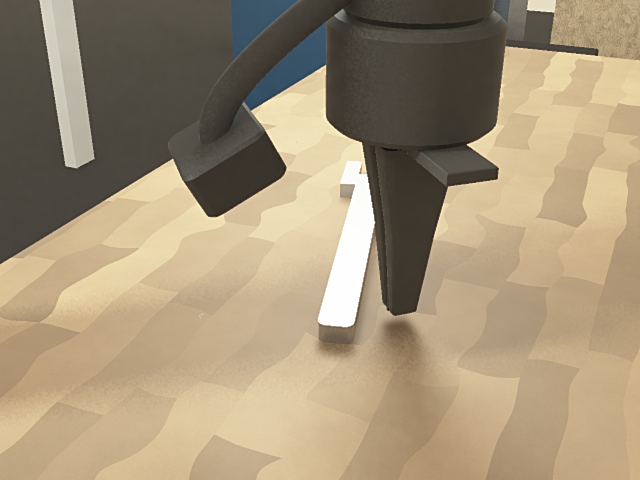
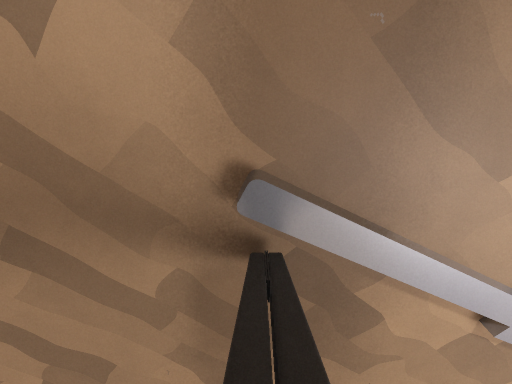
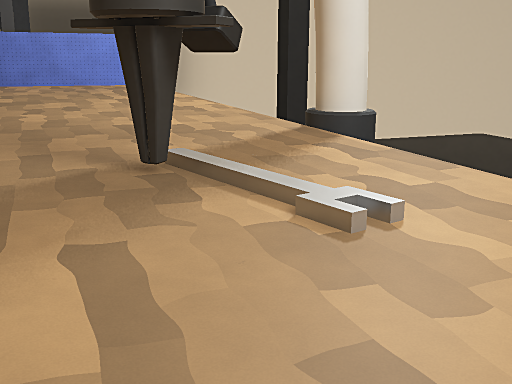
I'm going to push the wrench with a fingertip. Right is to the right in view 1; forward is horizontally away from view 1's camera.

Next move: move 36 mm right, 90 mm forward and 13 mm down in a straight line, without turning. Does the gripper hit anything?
Yes
